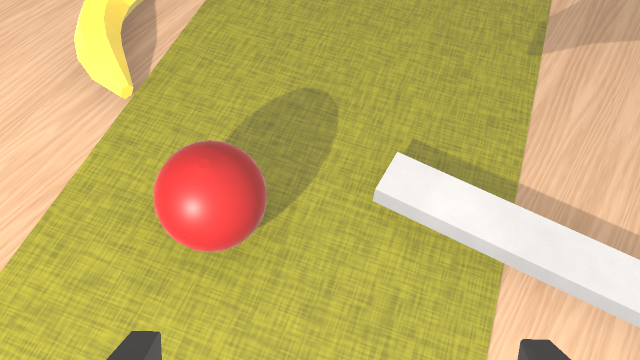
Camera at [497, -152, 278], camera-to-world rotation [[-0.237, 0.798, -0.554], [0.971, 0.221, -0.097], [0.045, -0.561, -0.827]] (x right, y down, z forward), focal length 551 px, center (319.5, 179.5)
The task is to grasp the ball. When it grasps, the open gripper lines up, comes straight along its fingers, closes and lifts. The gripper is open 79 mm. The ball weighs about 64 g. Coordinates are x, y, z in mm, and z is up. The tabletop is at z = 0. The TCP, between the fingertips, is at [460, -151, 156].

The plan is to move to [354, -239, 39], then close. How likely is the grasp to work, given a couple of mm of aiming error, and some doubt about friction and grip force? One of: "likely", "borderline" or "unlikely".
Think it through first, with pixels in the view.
Open fingertips: [124, 179] and [277, 183]
Their height above the table: 39 mm
Way in: clear.
The fingers overlap it by 25 mm from their tips.
Width at the pads: 57 mm
Once gripped, the pads press on it about 10° from head-on.
Weight: about 64 g
Center of mass: [211, 196]
The pads can hold that.
Answer: likely
